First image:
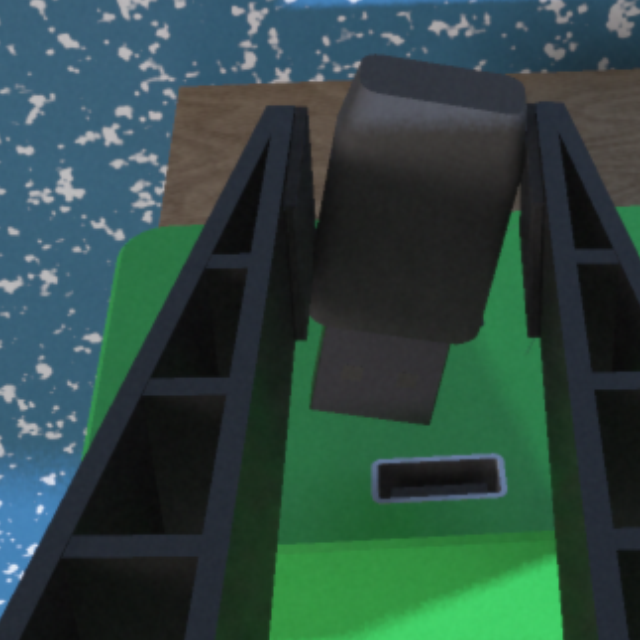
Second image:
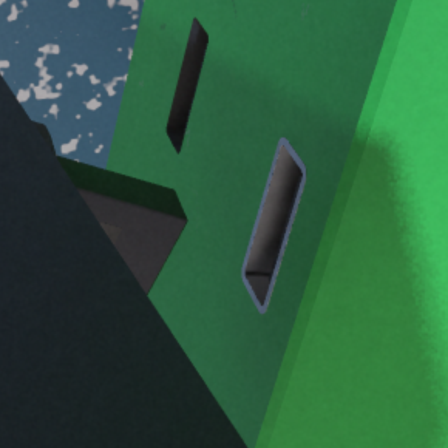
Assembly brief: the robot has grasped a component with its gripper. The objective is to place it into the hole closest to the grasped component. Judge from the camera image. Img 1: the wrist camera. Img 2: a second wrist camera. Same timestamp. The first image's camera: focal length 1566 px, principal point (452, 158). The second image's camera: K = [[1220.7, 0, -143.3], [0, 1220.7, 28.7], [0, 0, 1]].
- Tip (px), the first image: (370, 403)
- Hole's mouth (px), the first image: (438, 478)
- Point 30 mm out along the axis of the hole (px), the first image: (434, 242)
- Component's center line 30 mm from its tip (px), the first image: (426, 157)
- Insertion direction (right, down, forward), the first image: [0.01, 0.82, 0.58]
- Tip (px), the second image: (152, 261)
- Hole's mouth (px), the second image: (272, 225)
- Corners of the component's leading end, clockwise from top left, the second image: (176, 188), (190, 220), (127, 334), (117, 299)
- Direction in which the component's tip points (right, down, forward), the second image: [0.95, 0.28, 0.15]
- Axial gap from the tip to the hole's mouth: 7 mm
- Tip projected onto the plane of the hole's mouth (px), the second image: (238, 269)
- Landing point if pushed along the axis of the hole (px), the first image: (372, 456)

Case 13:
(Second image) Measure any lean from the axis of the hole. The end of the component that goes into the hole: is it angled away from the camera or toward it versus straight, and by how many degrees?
Away from the camera, 6°

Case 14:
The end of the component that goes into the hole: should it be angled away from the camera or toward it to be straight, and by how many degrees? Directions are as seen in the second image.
Toward the camera, 6°

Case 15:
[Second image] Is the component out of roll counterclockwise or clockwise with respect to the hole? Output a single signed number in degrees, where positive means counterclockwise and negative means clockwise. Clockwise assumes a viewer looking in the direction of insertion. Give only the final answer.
-3

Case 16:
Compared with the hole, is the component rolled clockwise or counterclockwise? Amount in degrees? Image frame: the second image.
Clockwise, 3 degrees

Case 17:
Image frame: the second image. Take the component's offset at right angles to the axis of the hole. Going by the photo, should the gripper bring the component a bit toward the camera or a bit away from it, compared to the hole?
A bit toward the camera, 6 mm.

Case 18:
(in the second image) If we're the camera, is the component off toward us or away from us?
away from us

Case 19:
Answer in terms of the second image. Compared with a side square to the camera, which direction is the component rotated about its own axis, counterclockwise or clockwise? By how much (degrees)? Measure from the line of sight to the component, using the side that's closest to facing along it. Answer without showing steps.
Clockwise, 32 degrees

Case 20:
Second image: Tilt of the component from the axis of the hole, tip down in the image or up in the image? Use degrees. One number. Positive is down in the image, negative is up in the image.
10

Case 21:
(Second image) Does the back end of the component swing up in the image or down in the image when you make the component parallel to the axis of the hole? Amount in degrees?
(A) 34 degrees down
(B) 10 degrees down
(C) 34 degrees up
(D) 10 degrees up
B

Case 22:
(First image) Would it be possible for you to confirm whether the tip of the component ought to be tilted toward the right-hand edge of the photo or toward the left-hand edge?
It ought to be tilted toward the right-hand edge.

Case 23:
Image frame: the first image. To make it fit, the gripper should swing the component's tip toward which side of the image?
Right
